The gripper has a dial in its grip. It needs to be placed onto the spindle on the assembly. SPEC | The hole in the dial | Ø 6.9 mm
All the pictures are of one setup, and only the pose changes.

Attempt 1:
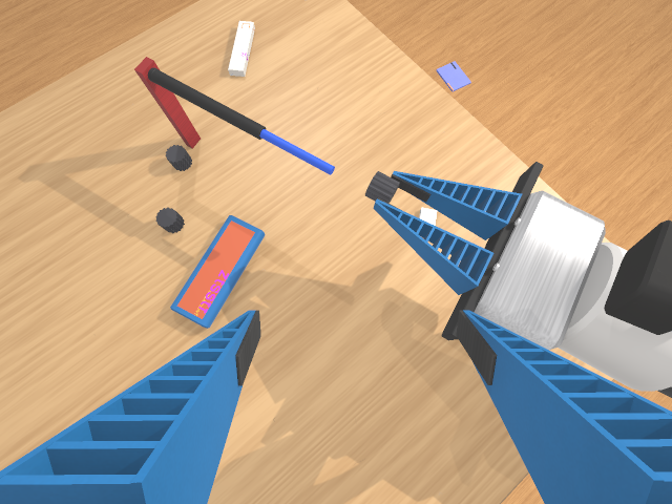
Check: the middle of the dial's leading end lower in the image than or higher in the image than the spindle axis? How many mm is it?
Higher, 5.0 mm
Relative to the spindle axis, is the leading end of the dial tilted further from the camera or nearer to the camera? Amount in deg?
0.0 deg
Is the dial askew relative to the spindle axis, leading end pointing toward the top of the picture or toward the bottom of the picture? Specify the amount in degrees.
0.0 deg
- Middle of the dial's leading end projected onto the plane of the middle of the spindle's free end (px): (336, 164)

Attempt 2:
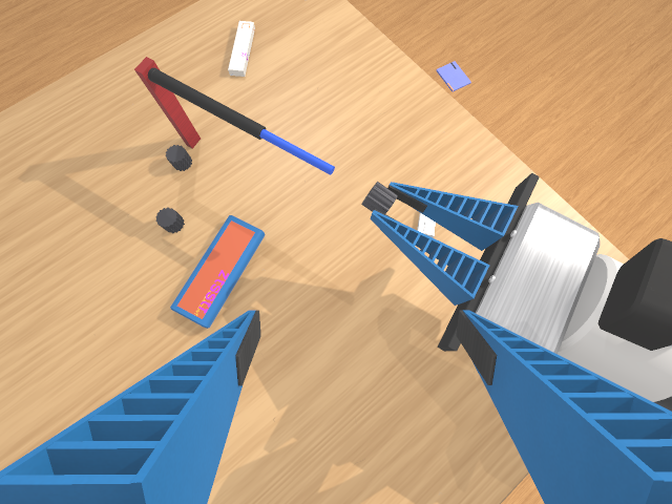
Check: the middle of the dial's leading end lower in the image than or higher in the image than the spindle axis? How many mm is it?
Lower, 1.3 mm
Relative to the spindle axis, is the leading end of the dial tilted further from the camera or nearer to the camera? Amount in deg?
Nearer, 10.8 deg
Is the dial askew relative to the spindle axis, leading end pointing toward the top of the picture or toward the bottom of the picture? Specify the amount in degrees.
Up, 6.7 deg
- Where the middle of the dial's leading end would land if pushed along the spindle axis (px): (331, 172)

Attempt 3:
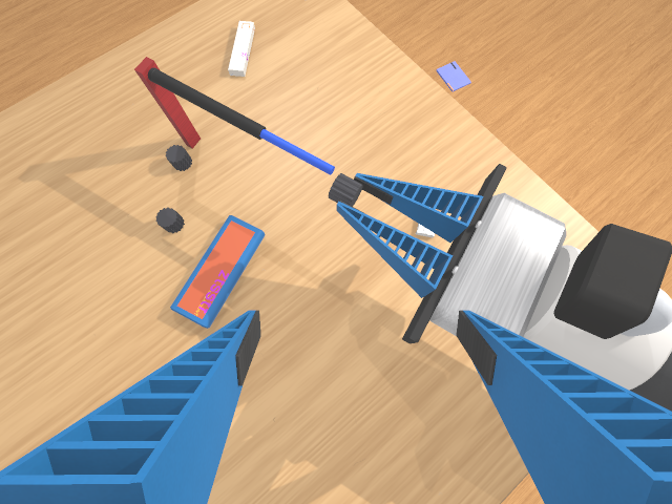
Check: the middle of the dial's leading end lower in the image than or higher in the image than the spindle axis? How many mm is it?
Lower, 8.0 mm
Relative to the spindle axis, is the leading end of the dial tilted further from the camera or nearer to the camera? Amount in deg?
Nearer, 0.3 deg
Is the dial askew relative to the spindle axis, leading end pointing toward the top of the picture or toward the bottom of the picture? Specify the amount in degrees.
Down, 0.1 deg
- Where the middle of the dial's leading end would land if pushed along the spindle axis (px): (325, 180)

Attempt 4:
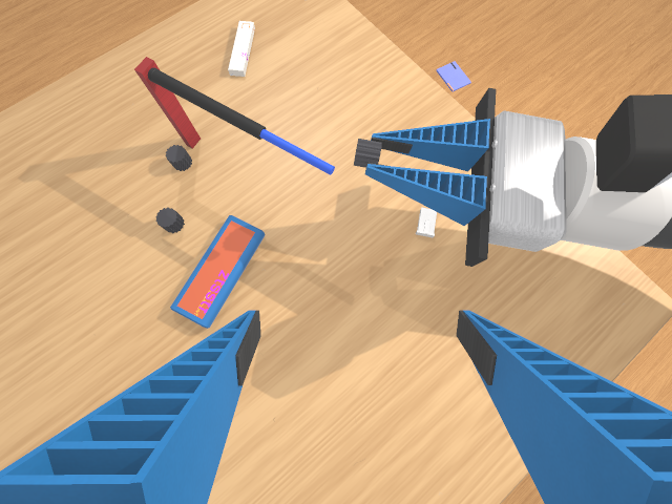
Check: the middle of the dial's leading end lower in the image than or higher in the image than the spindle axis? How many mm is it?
Higher, 19.0 mm
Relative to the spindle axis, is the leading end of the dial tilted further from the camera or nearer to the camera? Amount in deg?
Nearer, 12.9 deg
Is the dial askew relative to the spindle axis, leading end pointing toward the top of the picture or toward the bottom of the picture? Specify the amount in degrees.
Down, 17.2 deg
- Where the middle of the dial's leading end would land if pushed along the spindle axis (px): (348, 147)

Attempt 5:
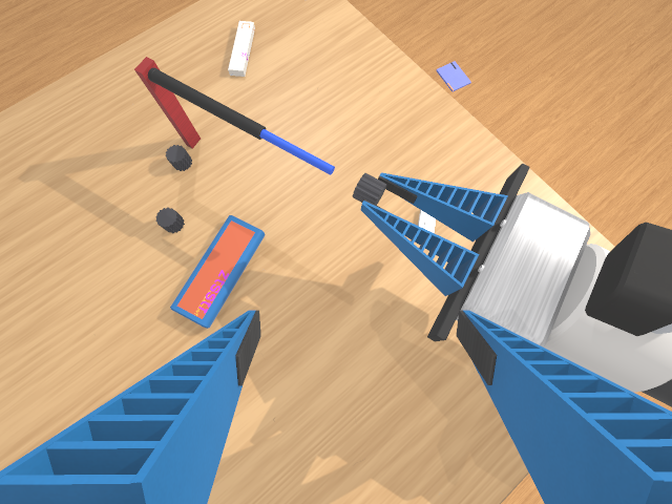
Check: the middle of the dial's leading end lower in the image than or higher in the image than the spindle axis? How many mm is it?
0.0 mm
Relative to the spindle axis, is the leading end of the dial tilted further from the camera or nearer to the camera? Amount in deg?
0.0 deg
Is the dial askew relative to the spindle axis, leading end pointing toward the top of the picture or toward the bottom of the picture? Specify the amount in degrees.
0.0 deg
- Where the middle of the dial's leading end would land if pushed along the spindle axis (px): (332, 170)

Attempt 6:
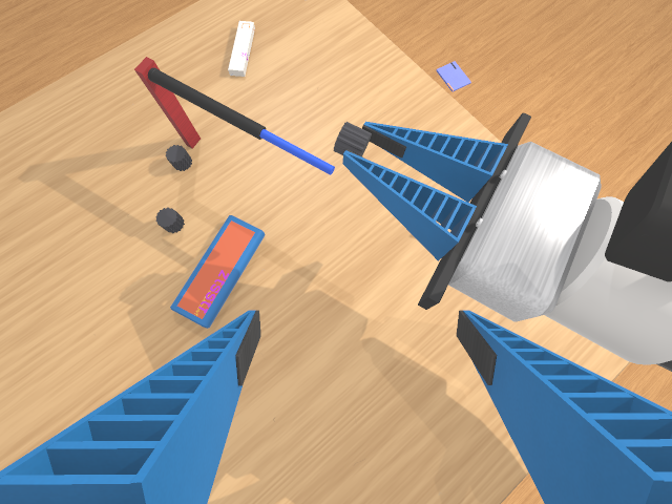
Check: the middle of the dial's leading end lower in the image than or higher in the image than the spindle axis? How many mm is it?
Higher, 21.4 mm
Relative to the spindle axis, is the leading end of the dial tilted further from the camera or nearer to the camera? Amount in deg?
Nearer, 6.8 deg
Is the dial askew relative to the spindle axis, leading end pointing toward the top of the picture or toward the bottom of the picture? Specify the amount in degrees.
Down, 1.8 deg
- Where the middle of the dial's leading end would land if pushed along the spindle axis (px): (337, 135)

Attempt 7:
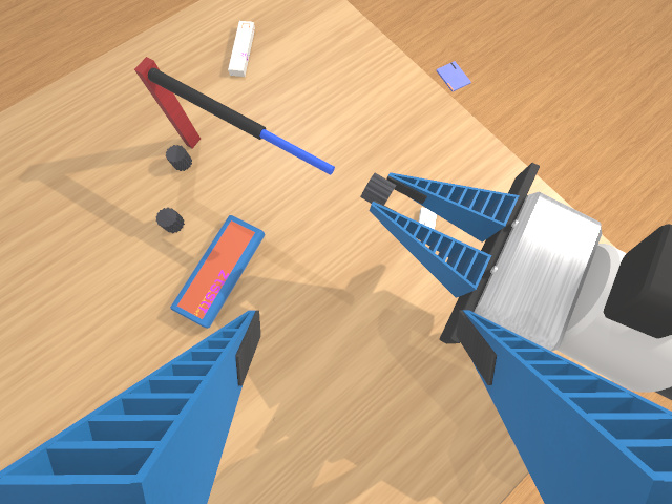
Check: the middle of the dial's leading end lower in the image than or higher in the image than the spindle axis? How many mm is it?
Higher, 2.8 mm
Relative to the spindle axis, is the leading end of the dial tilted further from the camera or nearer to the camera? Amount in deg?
Nearer, 4.6 deg
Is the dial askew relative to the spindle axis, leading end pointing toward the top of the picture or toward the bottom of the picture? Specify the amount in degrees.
Up, 2.3 deg
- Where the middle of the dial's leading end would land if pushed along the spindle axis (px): (332, 166)

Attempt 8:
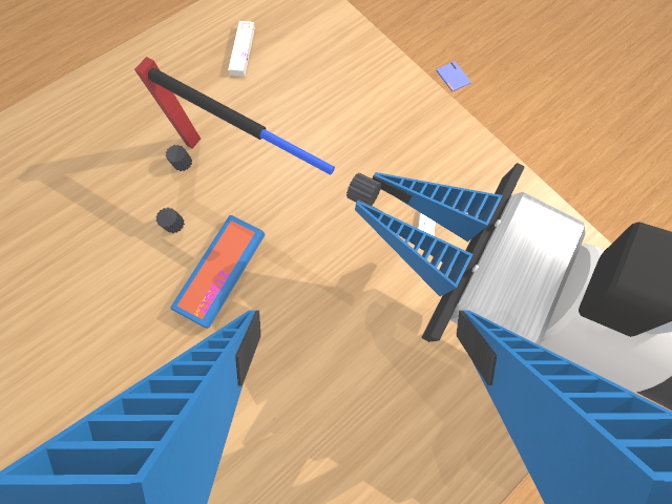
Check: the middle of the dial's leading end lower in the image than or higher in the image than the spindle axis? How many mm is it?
Lower, 2.0 mm
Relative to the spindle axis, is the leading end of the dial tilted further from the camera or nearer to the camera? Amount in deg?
Further, 6.7 deg
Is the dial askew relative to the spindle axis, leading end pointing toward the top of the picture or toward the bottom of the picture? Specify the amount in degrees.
Down, 2.4 deg
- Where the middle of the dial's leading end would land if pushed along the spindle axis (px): (330, 173)
